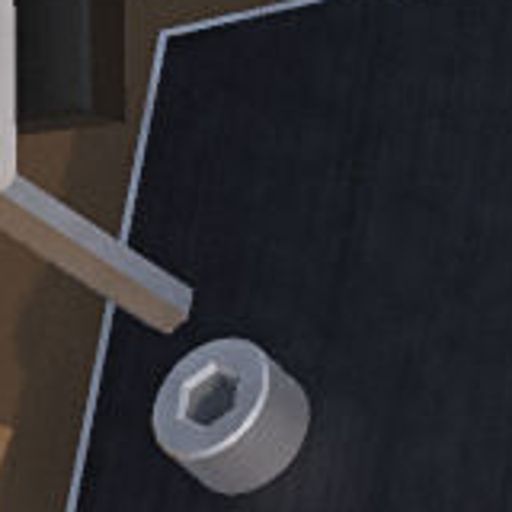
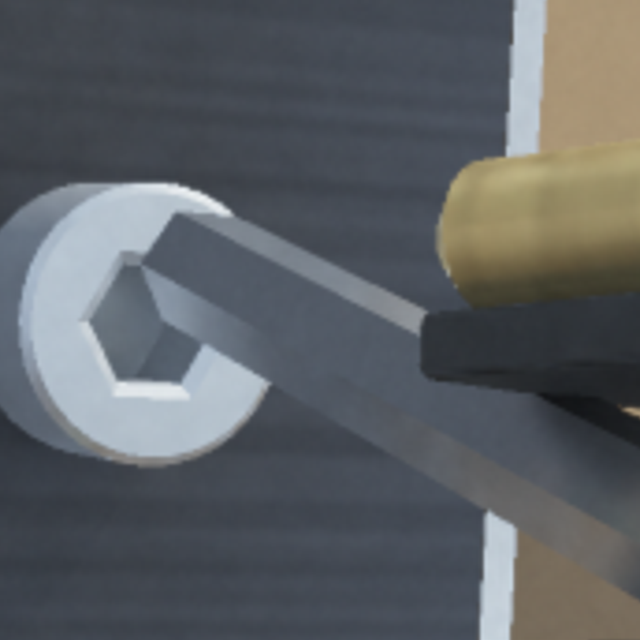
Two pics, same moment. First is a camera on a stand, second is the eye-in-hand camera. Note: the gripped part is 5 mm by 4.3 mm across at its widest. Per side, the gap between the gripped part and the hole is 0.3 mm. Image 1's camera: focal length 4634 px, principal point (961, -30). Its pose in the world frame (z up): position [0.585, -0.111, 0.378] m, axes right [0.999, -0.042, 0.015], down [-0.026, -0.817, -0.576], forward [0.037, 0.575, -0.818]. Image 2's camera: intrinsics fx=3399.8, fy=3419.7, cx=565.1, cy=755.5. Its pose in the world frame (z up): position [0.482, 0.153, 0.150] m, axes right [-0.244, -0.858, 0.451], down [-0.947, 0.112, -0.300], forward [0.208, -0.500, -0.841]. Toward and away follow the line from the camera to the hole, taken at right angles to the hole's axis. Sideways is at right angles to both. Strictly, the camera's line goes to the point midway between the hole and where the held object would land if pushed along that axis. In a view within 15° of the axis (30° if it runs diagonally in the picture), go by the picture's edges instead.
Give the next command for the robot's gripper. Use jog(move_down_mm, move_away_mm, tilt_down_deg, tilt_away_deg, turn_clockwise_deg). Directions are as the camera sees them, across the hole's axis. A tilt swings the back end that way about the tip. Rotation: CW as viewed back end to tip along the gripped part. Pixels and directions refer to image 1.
jog(3.5, 0.3, -7, -7, -1)
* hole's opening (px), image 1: (208, 395)
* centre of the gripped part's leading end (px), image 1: (174, 310)
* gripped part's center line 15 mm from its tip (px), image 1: (51, 230)
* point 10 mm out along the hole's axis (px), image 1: (144, 340)
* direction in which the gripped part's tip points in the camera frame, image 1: [0.58, 0.50, 0.65]
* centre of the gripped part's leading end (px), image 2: (195, 266)
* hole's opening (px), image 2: (156, 325)
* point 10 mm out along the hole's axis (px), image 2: (248, 335)
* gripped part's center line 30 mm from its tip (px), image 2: (539, 452)
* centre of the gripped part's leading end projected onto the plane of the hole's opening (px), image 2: (105, 260)
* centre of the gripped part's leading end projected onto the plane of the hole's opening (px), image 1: (237, 366)
